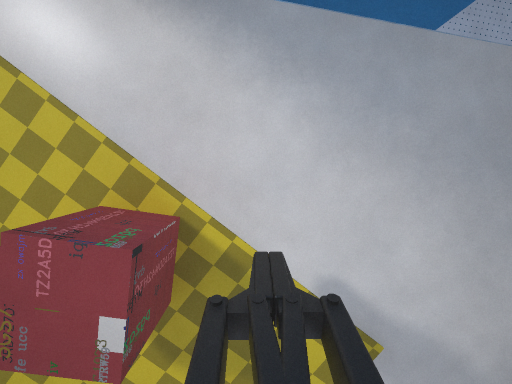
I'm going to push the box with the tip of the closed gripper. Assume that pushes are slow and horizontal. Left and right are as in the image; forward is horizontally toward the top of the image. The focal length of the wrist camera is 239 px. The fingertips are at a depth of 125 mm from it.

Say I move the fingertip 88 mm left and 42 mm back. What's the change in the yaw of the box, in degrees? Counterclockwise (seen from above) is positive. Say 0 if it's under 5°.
-40

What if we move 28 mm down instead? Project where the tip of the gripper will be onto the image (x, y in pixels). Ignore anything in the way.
(265, 246)

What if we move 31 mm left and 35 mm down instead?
(219, 242)
